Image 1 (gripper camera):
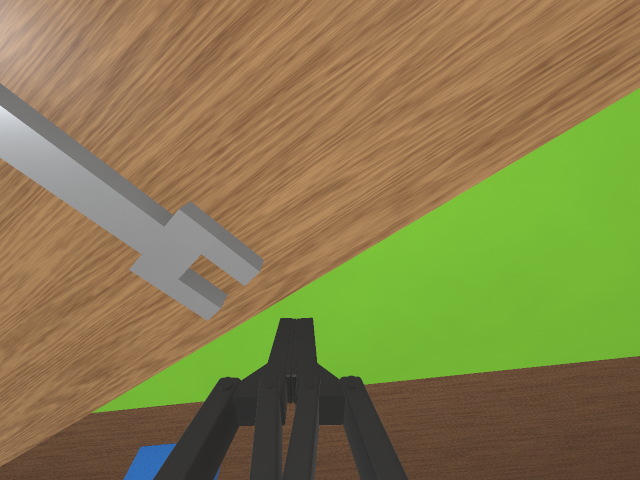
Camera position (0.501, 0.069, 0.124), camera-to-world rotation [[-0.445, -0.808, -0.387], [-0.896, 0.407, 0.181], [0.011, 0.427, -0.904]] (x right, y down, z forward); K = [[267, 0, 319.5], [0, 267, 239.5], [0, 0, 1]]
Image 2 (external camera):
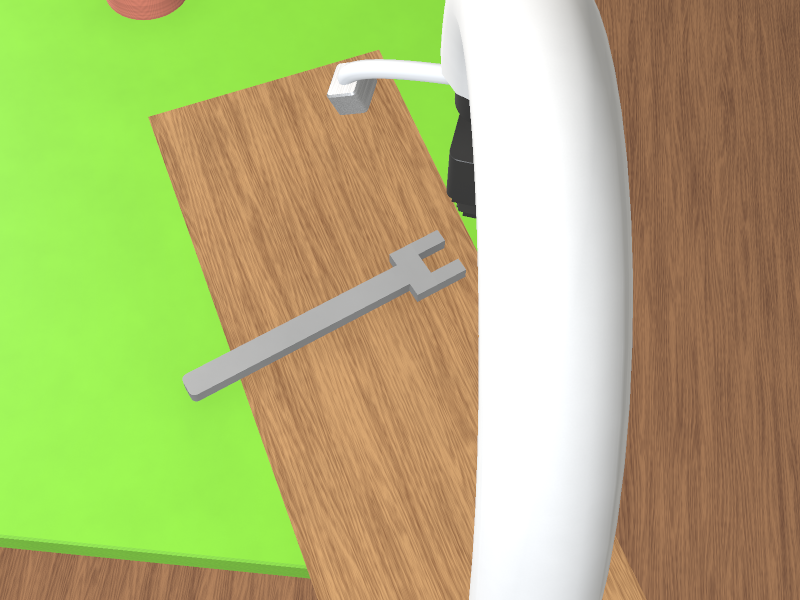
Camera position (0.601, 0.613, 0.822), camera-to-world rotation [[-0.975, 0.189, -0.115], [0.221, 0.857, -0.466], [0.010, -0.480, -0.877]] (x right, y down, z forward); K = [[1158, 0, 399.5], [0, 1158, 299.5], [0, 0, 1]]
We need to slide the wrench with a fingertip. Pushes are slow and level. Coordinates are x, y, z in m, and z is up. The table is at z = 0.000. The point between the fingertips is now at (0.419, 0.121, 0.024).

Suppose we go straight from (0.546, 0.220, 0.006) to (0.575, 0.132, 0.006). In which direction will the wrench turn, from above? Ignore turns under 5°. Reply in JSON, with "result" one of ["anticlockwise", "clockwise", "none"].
{"result": "clockwise"}
